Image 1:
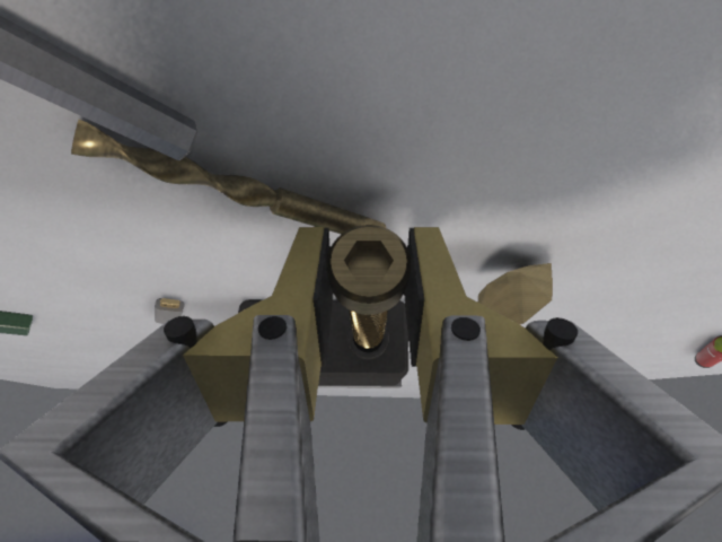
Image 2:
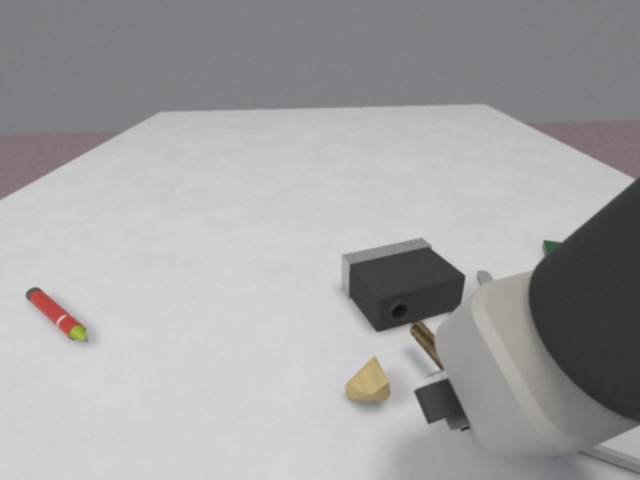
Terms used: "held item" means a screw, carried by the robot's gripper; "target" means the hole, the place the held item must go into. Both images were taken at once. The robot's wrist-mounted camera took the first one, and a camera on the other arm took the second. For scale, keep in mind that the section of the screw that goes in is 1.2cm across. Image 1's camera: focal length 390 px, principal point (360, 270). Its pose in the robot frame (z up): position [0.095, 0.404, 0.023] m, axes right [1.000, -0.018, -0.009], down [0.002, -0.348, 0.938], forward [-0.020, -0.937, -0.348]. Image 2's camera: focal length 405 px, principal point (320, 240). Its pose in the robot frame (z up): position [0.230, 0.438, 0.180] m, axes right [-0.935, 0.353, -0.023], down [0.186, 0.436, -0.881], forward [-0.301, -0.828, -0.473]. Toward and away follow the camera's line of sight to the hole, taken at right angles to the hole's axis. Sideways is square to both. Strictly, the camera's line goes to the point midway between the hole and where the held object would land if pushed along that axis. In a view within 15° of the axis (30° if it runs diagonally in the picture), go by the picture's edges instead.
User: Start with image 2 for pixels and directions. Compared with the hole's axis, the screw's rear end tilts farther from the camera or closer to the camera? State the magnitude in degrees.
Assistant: Farther, 1.1°
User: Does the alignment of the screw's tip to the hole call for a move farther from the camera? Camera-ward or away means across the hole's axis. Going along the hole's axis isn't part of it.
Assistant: Yes
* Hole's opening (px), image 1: (368, 337)
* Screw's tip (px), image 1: (368, 332)
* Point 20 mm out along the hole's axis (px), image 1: (368, 327)
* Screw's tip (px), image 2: (416, 327)
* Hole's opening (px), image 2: (400, 312)
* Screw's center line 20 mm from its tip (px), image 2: (433, 347)
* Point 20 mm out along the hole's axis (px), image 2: (415, 329)
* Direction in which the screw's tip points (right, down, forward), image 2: [-0.35, -0.46, 0.82]
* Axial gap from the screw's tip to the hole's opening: 22 mm
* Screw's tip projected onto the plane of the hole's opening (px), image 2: (400, 309)
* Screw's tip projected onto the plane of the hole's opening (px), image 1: (368, 342)
